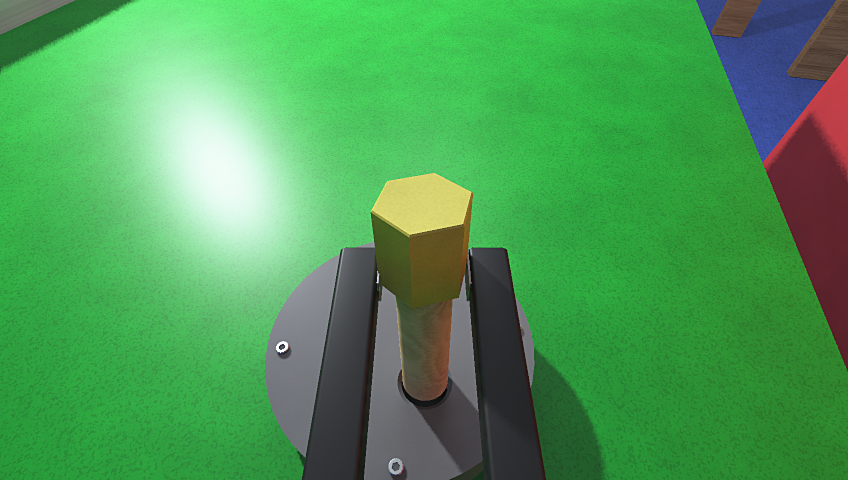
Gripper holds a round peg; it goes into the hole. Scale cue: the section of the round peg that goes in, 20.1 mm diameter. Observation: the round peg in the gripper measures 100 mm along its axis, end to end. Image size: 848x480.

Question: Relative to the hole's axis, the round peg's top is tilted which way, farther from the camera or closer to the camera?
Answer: farther
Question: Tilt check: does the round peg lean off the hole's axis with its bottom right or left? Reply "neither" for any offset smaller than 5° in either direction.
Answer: neither
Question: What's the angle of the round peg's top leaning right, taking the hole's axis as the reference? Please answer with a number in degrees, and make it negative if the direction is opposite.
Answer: 0
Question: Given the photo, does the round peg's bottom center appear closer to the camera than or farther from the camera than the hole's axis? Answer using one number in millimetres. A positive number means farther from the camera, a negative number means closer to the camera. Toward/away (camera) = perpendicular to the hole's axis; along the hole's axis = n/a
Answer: 0
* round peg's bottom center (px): (425, 379)
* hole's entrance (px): (424, 381)
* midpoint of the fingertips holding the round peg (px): (423, 253)
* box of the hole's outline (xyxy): [401, 359, 448, 405]
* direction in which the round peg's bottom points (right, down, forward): [0.01, 0.73, 0.68]
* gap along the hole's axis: 2 mm
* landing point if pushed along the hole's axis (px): (425, 380)
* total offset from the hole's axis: 0 mm
